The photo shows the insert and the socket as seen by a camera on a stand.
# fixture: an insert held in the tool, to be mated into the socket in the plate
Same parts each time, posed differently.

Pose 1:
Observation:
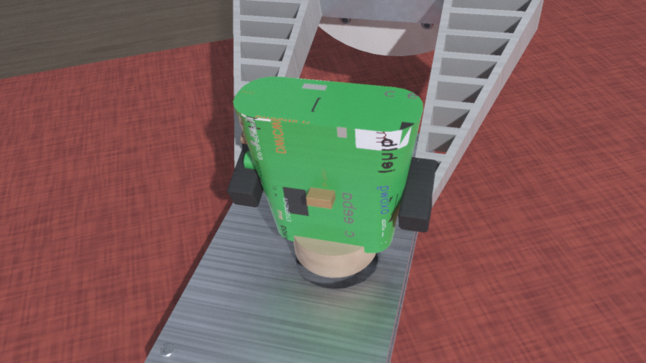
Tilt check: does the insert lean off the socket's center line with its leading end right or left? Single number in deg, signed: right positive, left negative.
0
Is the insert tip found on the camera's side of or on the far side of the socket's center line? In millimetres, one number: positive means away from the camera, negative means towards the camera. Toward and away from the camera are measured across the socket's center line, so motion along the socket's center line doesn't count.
0.0
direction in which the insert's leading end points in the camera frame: [0.06, 0.75, 0.65]

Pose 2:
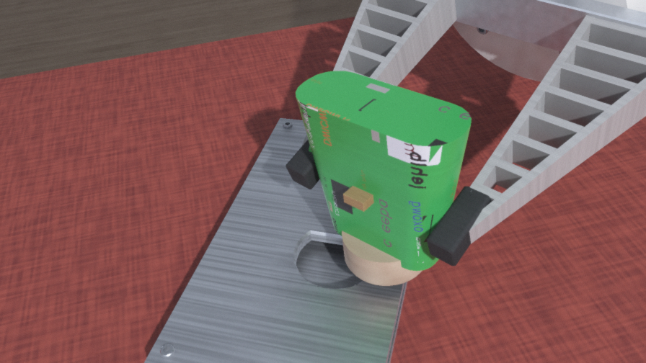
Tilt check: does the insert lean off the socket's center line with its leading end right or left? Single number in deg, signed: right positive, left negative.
+3
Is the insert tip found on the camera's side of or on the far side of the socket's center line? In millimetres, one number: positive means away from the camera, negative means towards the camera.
-4.0
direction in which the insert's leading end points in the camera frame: [0.11, 0.78, 0.62]

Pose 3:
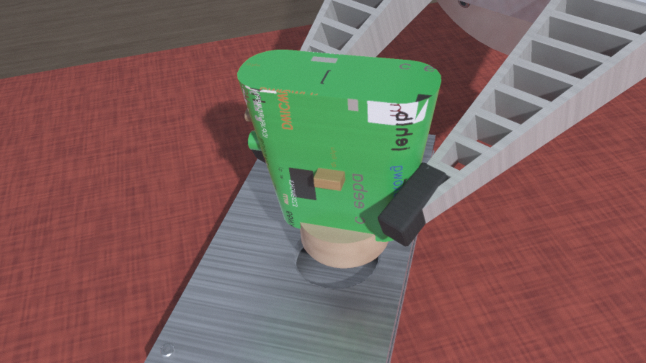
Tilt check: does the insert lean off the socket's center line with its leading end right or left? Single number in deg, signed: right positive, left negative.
0
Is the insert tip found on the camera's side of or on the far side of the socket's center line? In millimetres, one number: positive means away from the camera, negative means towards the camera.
-6.6
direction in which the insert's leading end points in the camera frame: [0.06, 0.77, 0.64]

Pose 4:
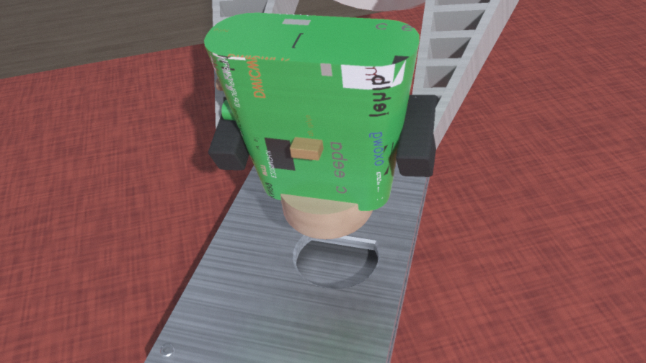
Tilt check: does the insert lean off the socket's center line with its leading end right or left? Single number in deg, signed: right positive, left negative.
+2
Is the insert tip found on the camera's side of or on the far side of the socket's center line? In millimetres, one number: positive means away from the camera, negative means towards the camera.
-4.5
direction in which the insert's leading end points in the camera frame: [0.09, 0.72, 0.68]

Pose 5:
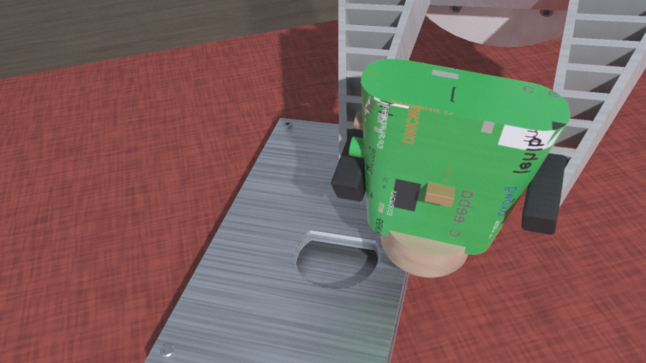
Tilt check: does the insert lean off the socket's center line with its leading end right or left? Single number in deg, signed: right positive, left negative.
-7
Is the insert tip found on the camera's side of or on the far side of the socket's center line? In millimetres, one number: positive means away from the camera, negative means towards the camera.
-5.0
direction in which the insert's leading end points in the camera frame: [-0.06, 0.73, 0.68]

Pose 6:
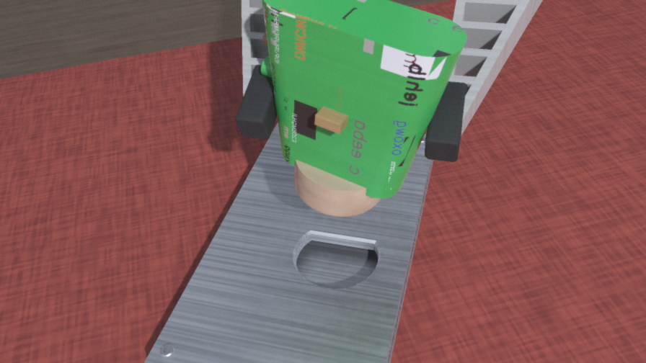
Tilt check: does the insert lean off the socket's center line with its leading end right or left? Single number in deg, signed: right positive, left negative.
-8
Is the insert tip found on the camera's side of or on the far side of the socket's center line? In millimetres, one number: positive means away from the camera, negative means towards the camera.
+1.7
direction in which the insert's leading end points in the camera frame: [-0.08, 0.73, 0.68]

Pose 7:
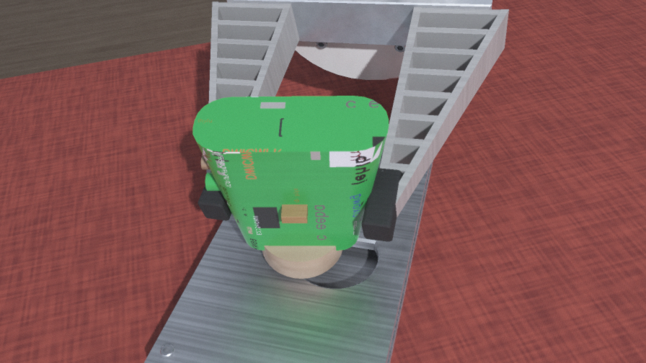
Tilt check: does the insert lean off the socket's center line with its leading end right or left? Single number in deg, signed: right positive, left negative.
-1
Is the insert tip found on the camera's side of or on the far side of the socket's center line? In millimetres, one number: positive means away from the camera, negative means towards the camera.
+3.7
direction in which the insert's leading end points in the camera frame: [0.03, 0.65, 0.76]

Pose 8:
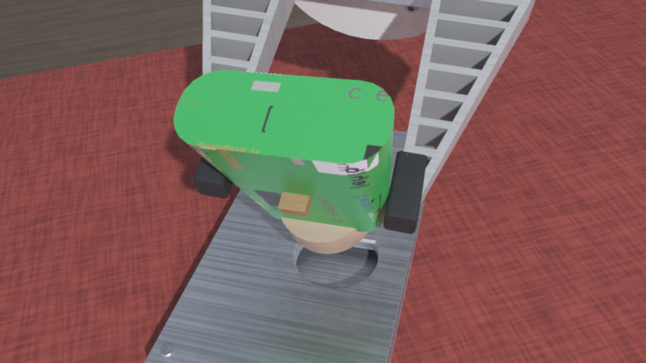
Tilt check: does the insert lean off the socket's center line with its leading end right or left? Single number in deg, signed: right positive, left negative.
+10
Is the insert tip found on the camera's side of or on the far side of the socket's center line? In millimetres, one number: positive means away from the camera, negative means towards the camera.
-3.4
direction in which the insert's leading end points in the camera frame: [0.22, 0.43, 0.88]
